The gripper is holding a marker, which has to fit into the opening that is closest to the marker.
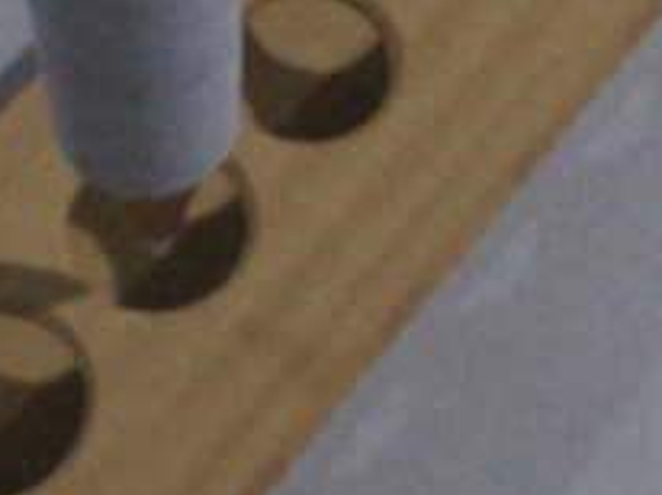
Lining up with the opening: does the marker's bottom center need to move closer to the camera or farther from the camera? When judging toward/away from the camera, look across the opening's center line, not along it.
farther
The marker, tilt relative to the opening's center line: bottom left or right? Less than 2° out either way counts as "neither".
neither
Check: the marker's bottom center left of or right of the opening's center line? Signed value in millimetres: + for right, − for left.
0.2
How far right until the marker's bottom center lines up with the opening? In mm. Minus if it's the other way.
-0.2
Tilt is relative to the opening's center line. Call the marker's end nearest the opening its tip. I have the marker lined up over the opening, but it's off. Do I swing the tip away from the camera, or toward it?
Away from the camera.
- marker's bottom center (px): (159, 249)
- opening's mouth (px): (156, 220)
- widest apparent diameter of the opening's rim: 186 px
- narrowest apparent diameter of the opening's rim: 173 px
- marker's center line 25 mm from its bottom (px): (150, 153)
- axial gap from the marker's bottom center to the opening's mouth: 9.8 mm
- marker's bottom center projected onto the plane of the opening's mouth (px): (161, 279)
